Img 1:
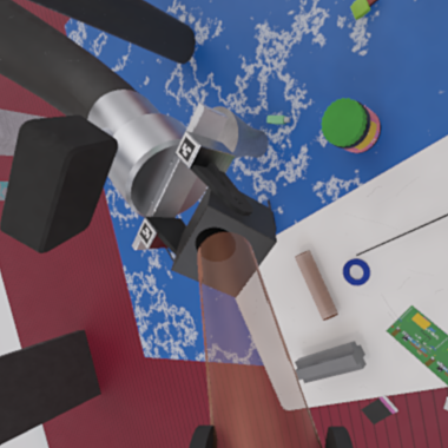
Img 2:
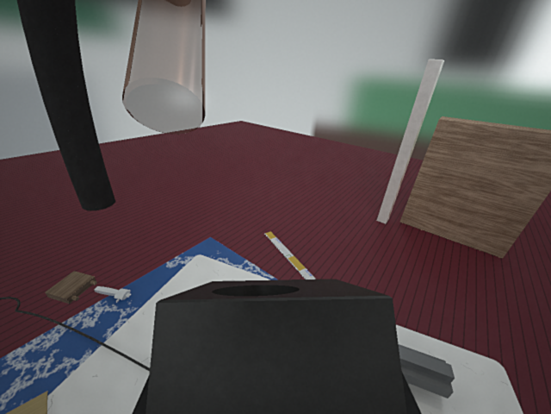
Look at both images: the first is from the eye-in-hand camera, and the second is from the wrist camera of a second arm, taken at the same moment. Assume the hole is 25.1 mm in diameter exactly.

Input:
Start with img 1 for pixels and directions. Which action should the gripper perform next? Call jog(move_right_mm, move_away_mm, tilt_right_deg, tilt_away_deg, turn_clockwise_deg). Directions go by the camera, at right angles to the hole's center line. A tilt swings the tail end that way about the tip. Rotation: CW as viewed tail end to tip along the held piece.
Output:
jog(-5.4, 28.5, -9, 2, 0)

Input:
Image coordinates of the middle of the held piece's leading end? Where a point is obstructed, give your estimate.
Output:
(225, 255)

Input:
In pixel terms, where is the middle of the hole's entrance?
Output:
(215, 245)

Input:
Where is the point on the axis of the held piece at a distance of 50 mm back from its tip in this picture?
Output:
(243, 340)

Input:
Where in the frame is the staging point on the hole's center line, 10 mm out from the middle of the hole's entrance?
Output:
(214, 253)

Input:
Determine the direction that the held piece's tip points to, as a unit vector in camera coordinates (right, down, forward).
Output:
[-0.23, -0.56, 0.80]

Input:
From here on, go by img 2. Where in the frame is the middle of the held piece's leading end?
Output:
(166, 112)

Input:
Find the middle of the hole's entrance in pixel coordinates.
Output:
(256, 289)

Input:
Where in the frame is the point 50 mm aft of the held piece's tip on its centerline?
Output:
(173, 12)

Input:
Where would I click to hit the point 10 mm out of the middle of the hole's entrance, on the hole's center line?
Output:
(256, 254)

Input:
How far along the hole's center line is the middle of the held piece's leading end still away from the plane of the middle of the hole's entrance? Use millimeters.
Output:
54.7 mm

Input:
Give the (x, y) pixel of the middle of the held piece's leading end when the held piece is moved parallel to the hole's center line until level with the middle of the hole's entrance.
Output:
(147, 294)

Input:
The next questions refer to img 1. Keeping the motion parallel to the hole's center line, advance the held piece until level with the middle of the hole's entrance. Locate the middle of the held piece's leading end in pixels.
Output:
(229, 203)

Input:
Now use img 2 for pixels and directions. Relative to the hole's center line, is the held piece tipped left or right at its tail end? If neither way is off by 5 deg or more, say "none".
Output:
none

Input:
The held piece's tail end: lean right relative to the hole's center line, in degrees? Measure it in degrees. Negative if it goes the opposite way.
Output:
-3
